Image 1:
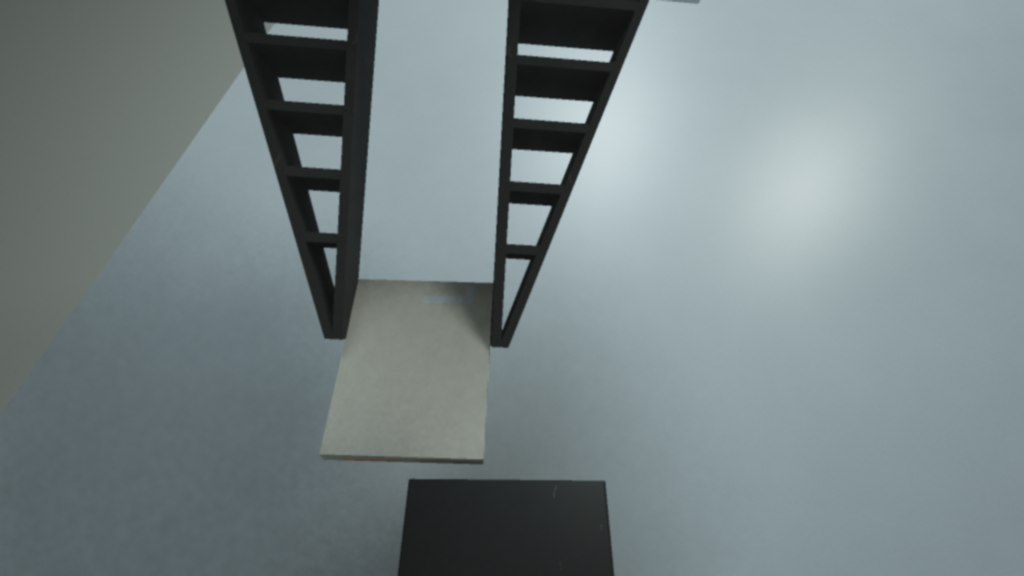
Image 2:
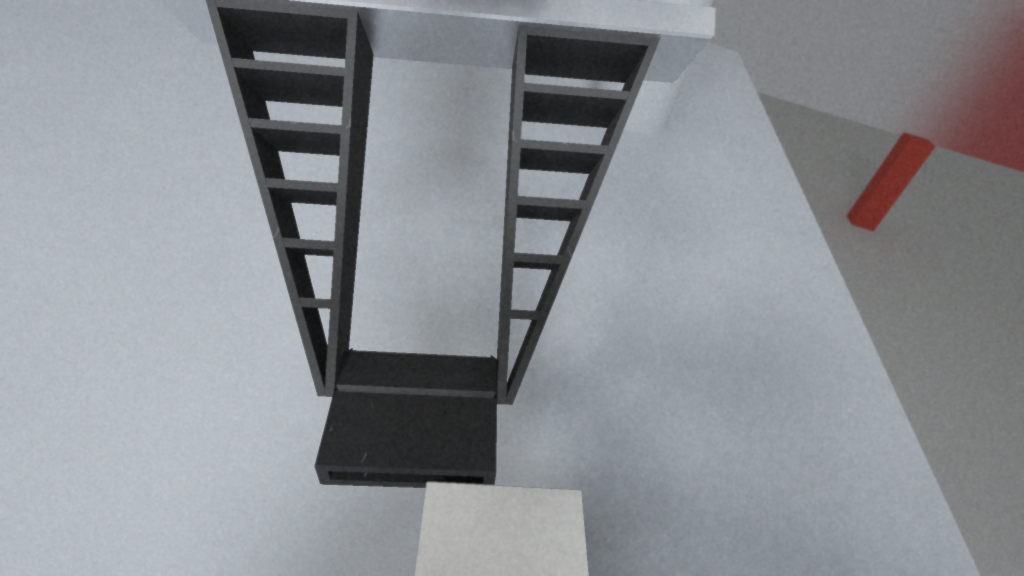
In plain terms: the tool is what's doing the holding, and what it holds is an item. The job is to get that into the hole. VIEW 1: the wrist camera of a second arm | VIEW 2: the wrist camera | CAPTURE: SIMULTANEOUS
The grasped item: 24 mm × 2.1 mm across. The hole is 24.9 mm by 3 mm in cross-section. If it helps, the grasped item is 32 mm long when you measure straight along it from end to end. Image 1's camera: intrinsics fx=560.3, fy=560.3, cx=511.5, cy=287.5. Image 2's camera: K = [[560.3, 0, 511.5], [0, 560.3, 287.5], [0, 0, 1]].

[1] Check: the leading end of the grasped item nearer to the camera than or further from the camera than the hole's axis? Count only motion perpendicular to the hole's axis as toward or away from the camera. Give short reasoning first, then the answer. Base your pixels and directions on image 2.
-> Image 2: leading end at x=504, y=488, hole at x=407, y=478
Image 1: leading end at x=402, y=460, hole at x=507, y=487
Let g be the gap along the axis, d the offset away from image 2's camera, and s the offset to the right in image 2
s ≈ 15.5 mm
In image 2 it looks 0.4 mm out along the axis: 0.9 g + 0.43 d - 0.04 s = 0.4
In image 1 it looks 3.6 mm out along the axis: 0.95 g - 0.3 d = 3.6
Solving: g = 2.7 mm, d = -3.3 mm
Answer: nearer

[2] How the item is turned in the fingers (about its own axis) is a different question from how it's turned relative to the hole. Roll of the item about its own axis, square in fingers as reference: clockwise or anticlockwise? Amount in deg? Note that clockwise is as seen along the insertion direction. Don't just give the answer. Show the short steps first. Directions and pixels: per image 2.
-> Across its leading end, its midline runs from x=427, y=484 to x=579, y=492
Square in the fingers, that would run from x=427, y=487 to x=580, y=489
So it's rolled about 4° clockwise
Answer: clockwise, 4°

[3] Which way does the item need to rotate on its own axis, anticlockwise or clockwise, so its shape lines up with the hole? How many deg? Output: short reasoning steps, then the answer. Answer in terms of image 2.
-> Across its leading end, its midline runs from x=427, y=484 to x=579, y=492
Matched to the hole, that would run from x=427, y=484 to x=579, y=492
So it's rolled about 0°
Answer: 0°

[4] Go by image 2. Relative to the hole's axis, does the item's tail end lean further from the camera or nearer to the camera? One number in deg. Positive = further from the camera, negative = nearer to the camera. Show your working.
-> Leading end at x=504, y=488
10 mm back along its center line: x=502, y=554
If it were straight, that would be at x=503, y=555
The difference has a component of 1.1 px nearer to the camera
At about 2.64 px/mm, that's 1.1 / 2.64 = 0.4 mm
Its tail end leans asin(0.4 / 10) = 2° that way, so its leading end points further from the camera
Answer: -2

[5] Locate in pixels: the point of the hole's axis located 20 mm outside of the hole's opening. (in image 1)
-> x=508, y=368

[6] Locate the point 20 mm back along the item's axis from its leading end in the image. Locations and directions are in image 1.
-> x=418, y=341

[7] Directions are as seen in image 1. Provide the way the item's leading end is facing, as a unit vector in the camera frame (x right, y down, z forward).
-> [-0.03, 0.82, -0.57]

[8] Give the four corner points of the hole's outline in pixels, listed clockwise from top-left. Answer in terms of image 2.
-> x=327, y=471, x=484, y=476, x=483, y=484, x=330, y=479

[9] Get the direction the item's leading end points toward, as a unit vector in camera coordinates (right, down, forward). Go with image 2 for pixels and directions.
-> [0.01, -0.68, 0.74]

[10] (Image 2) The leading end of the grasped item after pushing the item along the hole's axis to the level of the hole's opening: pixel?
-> x=504, y=472

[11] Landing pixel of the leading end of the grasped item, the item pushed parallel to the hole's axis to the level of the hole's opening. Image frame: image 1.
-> x=399, y=478
